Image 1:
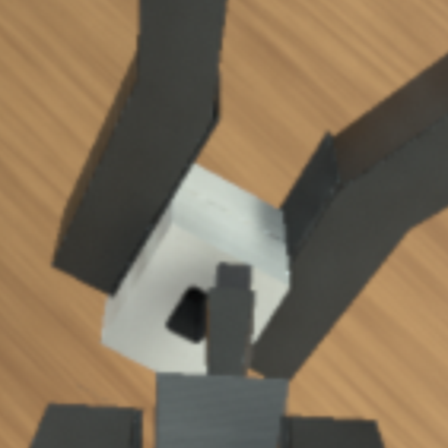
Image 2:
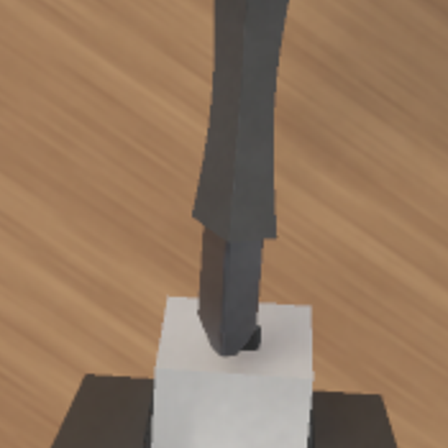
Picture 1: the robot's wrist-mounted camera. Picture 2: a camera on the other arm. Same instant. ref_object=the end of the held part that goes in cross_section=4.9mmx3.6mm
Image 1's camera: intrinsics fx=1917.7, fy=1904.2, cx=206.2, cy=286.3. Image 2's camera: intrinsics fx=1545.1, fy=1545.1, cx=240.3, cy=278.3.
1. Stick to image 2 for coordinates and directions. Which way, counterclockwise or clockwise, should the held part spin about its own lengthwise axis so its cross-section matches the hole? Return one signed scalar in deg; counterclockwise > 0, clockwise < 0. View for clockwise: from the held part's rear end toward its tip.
-27

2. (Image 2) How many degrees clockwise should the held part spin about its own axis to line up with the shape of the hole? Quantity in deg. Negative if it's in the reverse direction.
27

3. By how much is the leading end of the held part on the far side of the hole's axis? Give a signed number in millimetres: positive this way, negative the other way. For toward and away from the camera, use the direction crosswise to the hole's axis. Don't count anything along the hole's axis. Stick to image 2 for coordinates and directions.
-6

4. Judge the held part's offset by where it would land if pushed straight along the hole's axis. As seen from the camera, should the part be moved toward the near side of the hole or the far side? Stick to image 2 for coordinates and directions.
far

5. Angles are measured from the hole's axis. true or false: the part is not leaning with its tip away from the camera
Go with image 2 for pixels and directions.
true

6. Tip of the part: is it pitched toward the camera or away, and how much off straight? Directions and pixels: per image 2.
Toward, 5°

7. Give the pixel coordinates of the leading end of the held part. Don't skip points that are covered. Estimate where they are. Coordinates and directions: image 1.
(234, 273)

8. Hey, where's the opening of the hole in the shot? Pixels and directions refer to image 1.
(194, 315)

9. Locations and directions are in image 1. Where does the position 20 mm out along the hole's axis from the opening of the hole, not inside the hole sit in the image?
(192, 398)

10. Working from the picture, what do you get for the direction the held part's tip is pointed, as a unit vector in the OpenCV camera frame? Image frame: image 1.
[0.05, -0.44, 0.90]

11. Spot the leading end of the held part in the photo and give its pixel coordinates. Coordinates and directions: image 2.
(224, 351)

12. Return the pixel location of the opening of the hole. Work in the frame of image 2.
(236, 335)

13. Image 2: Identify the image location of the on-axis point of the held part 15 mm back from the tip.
(236, 181)

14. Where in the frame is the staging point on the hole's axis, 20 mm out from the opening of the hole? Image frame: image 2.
(252, 121)

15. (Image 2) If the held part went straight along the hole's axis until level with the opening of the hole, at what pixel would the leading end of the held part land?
(223, 367)

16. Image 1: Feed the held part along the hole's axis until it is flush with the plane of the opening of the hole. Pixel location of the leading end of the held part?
(234, 268)

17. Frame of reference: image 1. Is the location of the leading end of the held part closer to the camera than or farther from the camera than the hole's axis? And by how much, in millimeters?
5 mm closer

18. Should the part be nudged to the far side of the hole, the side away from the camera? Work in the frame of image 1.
Yes
